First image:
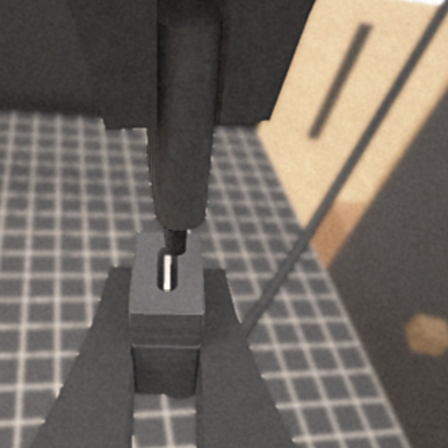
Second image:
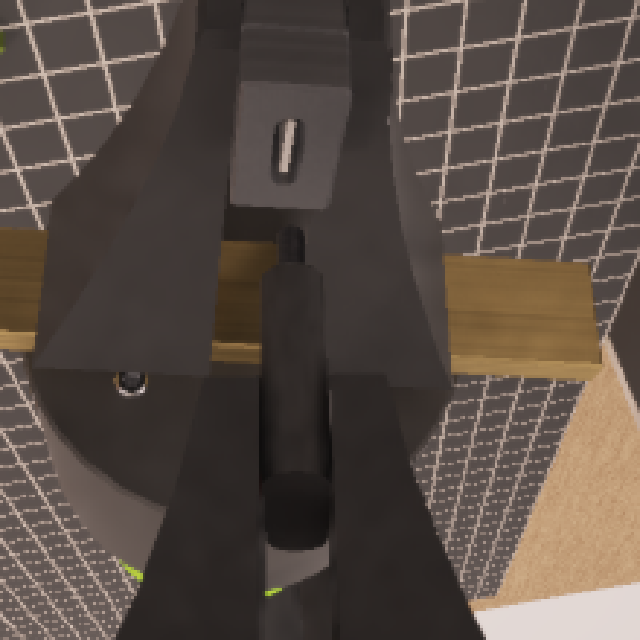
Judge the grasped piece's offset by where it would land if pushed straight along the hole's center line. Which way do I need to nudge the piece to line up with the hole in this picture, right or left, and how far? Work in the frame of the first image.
Left, 0.7 mm
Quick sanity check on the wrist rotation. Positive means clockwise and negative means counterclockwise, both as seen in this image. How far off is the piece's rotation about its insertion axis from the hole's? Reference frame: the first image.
-7°
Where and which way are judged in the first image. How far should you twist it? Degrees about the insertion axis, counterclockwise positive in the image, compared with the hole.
-7
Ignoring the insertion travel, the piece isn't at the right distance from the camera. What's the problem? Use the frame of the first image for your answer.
It's too close to the camera.
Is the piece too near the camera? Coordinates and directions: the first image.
Yes
